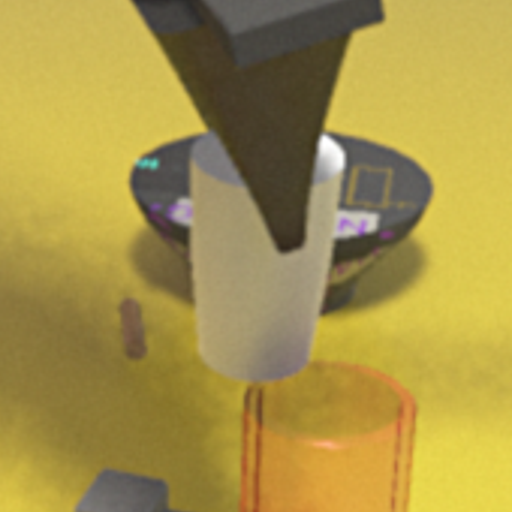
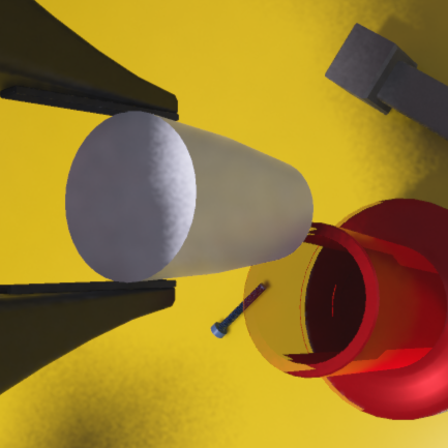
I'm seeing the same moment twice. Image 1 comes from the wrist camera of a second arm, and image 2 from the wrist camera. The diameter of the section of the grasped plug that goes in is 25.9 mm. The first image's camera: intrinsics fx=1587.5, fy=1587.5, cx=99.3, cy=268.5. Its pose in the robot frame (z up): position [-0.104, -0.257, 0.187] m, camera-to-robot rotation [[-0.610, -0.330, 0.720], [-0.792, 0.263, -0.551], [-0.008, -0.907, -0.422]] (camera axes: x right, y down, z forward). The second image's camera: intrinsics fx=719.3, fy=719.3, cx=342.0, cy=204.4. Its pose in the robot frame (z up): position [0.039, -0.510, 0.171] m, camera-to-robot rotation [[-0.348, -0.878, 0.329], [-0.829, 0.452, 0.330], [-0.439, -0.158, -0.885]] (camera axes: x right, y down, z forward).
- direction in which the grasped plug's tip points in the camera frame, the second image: [0.45, 0.06, 0.89]
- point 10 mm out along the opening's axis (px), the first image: (332, 352)
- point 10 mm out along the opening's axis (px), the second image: (282, 296)
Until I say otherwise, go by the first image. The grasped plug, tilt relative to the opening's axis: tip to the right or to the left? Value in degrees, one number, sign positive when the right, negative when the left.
-2
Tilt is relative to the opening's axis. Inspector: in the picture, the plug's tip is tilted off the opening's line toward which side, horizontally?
Left
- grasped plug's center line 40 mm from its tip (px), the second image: (136, 197)
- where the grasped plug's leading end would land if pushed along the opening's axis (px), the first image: (253, 359)
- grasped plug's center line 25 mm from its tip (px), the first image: (261, 238)
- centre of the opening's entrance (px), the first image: (329, 400)
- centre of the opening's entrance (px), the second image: (307, 298)
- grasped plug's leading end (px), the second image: (269, 210)
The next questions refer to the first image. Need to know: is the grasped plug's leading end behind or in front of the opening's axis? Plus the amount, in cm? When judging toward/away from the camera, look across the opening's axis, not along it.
behind, 1.42 cm
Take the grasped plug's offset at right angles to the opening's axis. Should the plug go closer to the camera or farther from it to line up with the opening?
Closer
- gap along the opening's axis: 0.21 cm
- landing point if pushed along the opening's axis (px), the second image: (274, 211)
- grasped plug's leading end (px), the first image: (254, 350)
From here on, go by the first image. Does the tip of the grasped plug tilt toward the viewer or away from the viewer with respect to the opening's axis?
away
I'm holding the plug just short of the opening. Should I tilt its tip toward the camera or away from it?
Toward the camera.
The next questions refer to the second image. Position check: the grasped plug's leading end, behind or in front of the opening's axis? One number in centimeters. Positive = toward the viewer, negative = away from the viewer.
-1.19
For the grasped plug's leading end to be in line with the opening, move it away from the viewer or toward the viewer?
toward
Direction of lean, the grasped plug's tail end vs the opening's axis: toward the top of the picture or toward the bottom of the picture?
down
